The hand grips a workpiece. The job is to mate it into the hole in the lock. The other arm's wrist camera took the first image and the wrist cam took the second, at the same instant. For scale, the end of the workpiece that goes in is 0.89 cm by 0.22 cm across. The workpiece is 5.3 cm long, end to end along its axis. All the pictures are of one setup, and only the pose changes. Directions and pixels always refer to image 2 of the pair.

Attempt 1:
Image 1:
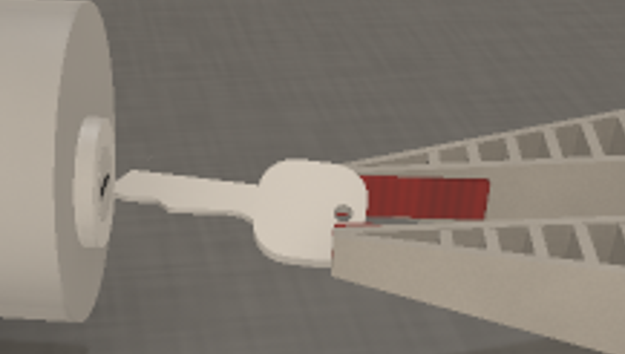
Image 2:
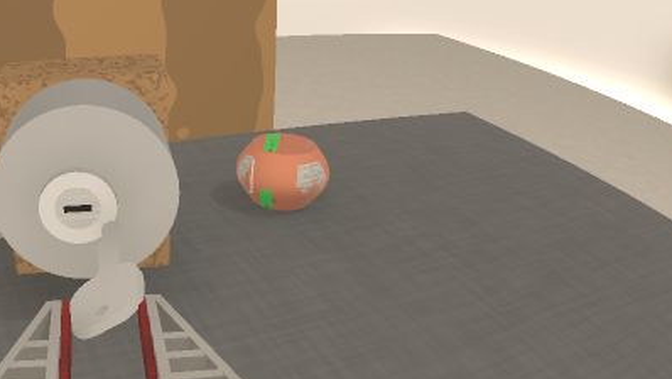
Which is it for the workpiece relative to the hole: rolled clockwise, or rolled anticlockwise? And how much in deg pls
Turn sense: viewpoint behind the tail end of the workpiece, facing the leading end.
Anticlockwise, 30.9°

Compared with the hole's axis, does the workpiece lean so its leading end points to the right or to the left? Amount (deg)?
Right, 2.3°

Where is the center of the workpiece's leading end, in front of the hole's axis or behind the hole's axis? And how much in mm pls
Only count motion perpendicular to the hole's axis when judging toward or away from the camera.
Behind, 6.0 mm

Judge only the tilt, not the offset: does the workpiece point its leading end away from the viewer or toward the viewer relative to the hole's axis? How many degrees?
Toward, 2.7°

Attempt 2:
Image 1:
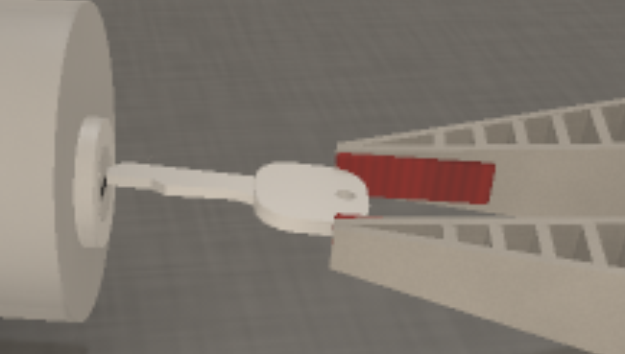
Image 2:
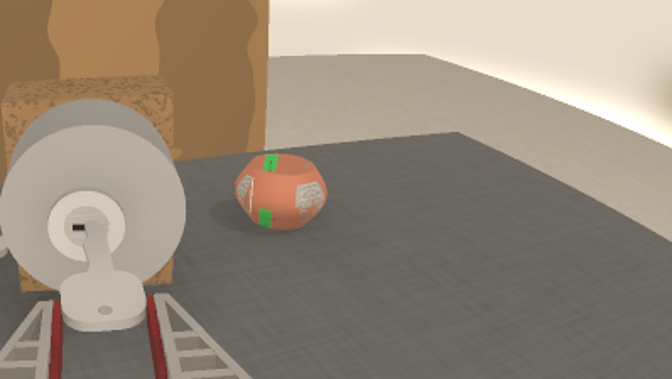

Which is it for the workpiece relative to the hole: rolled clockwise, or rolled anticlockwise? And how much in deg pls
Clockwise, 0.6°

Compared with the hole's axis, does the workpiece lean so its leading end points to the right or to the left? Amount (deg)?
Left, 3.8°

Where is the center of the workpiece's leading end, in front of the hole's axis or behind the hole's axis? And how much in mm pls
In front, 1.2 mm

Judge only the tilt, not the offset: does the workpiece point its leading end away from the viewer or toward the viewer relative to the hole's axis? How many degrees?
Toward, 5.3°
